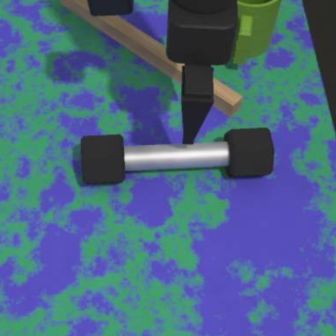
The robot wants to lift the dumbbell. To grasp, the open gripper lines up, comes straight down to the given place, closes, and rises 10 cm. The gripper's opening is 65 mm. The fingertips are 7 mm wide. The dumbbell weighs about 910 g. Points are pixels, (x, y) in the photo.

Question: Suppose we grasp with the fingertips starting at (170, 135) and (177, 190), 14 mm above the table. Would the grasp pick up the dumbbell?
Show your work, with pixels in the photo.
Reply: Way in: clear.
The fingers overlap it by 20 mm from their tips.
Width at the pads: 23 mm
Once gripped, the pads press on it head-on.
Weight: about 910 g
Center of mass: (175, 156), 1 mm horizontally from the middle of where it's gripped
The pads can hold that.
Answer: Yes
